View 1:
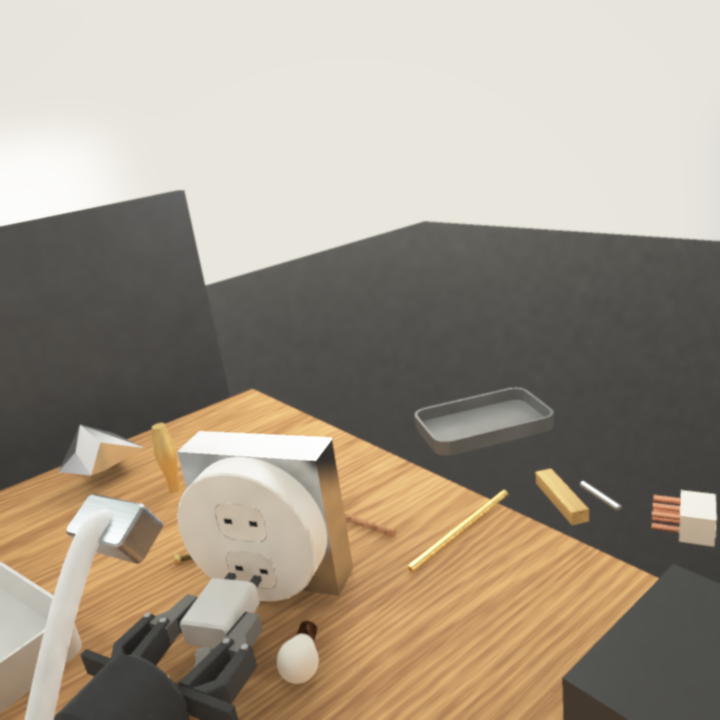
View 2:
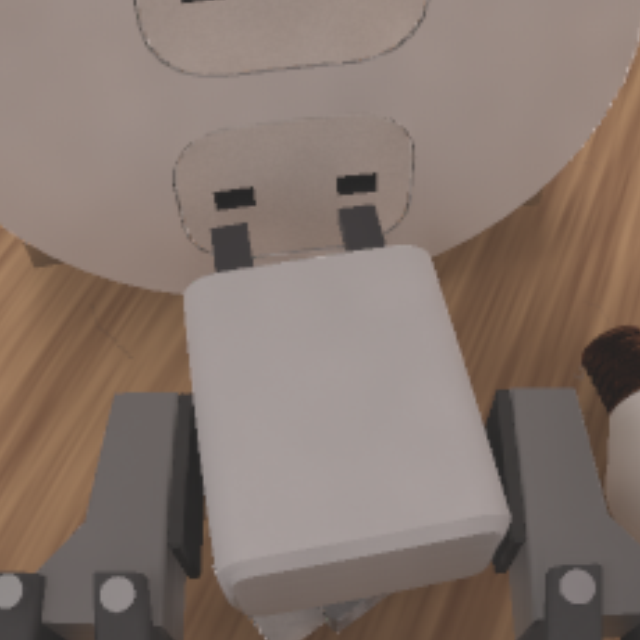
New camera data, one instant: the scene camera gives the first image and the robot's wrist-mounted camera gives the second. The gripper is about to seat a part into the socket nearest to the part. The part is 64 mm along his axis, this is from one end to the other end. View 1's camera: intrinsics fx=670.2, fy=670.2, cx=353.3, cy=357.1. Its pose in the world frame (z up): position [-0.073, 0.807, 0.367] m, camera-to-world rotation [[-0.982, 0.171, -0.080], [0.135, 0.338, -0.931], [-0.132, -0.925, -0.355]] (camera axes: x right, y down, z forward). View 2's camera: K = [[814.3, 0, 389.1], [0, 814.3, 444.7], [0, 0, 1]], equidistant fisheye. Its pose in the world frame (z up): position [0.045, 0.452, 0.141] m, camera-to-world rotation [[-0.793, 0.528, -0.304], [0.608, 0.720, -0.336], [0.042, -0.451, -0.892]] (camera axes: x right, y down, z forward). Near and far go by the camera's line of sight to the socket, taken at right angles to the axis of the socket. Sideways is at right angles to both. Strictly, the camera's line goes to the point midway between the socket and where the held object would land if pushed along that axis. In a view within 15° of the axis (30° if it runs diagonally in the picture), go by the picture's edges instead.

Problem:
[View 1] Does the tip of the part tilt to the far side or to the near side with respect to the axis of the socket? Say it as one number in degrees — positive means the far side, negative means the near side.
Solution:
1.4
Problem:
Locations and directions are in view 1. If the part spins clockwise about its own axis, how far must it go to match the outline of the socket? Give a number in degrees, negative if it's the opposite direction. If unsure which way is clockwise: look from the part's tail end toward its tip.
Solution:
0.0
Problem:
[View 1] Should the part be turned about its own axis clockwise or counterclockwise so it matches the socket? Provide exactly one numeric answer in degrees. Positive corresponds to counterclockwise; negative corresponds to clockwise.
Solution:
0.0
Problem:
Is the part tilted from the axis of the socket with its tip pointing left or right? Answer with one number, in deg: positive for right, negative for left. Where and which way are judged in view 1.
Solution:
-1.7
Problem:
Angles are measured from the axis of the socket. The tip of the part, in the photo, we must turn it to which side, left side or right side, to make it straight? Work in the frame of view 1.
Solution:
right
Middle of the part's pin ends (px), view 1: [245, 575]
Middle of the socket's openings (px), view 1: [251, 569]
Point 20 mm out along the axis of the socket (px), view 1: [239, 587]
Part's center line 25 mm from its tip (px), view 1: [230, 598]
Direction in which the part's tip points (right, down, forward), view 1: [0.29, -0.38, 0.88]
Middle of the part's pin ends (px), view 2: [292, 221]
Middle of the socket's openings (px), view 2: [296, 191]
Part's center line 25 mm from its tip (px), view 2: [316, 337]
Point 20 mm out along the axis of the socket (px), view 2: [309, 276]
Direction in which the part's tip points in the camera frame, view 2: [-0.21, -0.88, 0.43]
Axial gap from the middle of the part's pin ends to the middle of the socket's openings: 8 mm
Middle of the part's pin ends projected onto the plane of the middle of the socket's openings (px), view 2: [288, 190]
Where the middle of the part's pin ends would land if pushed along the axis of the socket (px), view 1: [249, 569]
